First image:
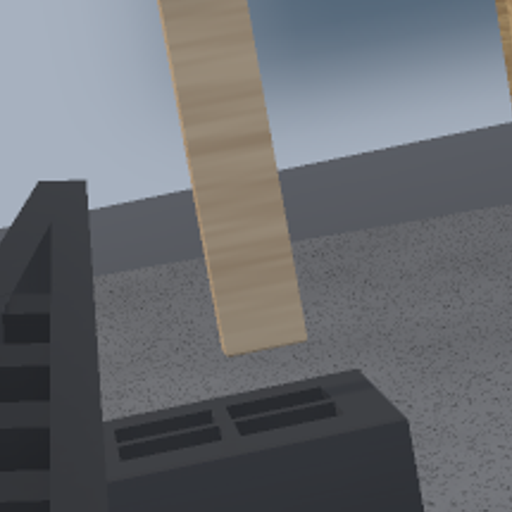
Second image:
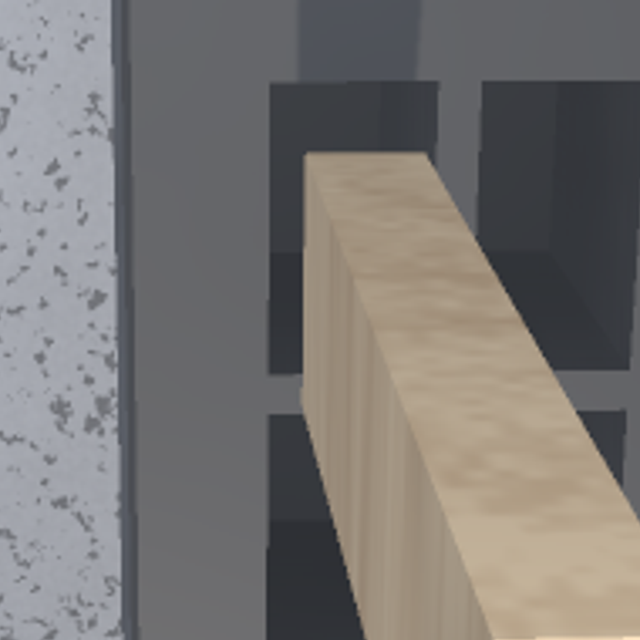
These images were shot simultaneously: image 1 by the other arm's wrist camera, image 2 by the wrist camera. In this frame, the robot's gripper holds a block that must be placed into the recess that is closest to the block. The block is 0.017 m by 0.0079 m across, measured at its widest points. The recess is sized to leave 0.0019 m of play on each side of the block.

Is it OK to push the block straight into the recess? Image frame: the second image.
Yes. It's lined up and straight, so guide it straight in.
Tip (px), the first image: (264, 346)
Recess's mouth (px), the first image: (277, 402)
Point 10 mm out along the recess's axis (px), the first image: (268, 356)
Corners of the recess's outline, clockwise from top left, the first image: (225, 406), (321, 386), (331, 398), (231, 419)
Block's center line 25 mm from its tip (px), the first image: (243, 228)
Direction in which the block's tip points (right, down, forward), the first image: [0.18, 0.97, 0.15]
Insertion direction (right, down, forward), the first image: [0.19, 0.97, 0.15]
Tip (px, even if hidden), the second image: (361, 279)
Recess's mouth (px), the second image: (351, 231)
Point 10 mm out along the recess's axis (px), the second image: (366, 266)
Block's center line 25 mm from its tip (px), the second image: (404, 386)
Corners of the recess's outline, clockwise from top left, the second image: (270, 82), (439, 81), (429, 372), (268, 375)
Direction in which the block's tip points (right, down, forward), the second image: [-0.07, -0.43, 0.90]
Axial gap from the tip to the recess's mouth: 12 mm
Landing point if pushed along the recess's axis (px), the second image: (344, 236)
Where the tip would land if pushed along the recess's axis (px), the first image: (275, 402)
